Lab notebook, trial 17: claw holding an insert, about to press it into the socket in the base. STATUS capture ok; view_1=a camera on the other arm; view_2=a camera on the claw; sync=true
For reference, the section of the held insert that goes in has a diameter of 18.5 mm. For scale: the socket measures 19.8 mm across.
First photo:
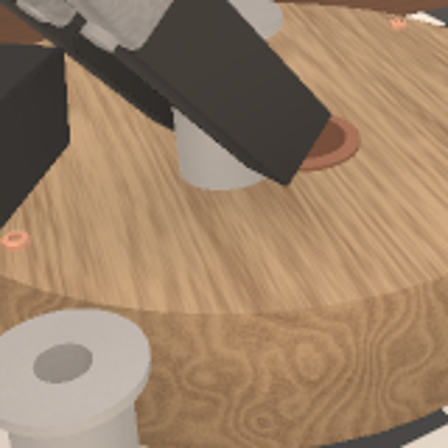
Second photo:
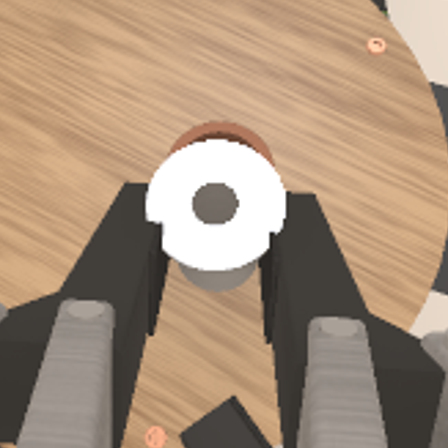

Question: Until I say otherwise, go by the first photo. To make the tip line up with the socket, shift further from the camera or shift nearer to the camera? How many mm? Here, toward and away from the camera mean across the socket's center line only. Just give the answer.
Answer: 14.5 mm further
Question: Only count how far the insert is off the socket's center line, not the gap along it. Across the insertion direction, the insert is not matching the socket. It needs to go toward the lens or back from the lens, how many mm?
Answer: Back from the lens, 14.5 mm.
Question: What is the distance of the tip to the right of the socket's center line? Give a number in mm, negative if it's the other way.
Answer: -14.7
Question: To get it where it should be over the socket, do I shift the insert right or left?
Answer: right
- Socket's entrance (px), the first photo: (299, 136)
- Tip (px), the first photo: (227, 166)
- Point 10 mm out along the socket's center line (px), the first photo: (298, 93)
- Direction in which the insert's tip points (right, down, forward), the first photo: [0.04, 0.90, 0.44]
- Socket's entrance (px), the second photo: (219, 169)
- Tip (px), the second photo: (217, 251)
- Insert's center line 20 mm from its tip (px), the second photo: (216, 223)
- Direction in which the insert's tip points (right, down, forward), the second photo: [0.07, 0.31, 0.95]
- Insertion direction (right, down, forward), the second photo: [0.04, 0.32, 0.95]
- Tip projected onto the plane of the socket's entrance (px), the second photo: (217, 253)
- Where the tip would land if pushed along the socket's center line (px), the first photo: (227, 173)
